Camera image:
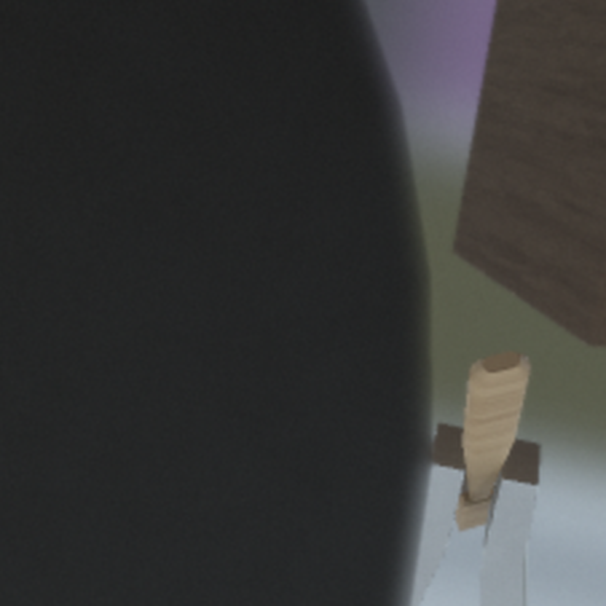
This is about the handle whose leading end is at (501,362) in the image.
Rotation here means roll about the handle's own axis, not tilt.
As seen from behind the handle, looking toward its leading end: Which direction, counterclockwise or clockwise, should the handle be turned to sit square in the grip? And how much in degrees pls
counterclockwise, 27°
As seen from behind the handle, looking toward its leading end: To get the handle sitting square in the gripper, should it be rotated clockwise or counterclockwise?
counterclockwise
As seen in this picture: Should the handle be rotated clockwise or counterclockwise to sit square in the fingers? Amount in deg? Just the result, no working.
clockwise, 27°
